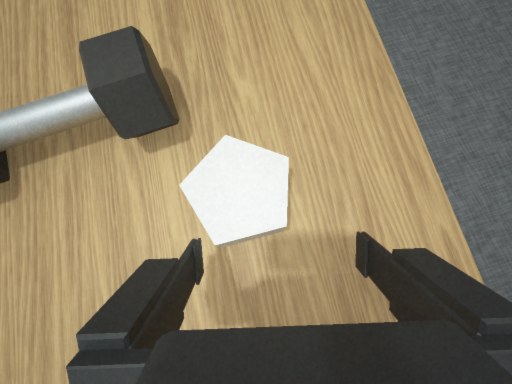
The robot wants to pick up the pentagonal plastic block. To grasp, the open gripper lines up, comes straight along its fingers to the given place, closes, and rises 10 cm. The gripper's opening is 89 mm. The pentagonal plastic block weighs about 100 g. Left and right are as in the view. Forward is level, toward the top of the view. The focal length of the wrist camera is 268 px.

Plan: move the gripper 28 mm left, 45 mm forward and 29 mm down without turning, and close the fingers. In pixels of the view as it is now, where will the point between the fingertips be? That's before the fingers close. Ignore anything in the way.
[236, 189]

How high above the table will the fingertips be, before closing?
11 mm

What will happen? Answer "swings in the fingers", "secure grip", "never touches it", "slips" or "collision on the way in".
secure grip

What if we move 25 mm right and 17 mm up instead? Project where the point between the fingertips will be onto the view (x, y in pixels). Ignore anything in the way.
[329, 251]

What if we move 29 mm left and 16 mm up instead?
[226, 251]

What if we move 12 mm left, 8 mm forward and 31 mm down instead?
[259, 241]

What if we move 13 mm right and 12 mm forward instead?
[301, 231]

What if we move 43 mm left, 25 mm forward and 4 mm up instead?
[206, 209]

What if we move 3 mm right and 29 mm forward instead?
[283, 203]
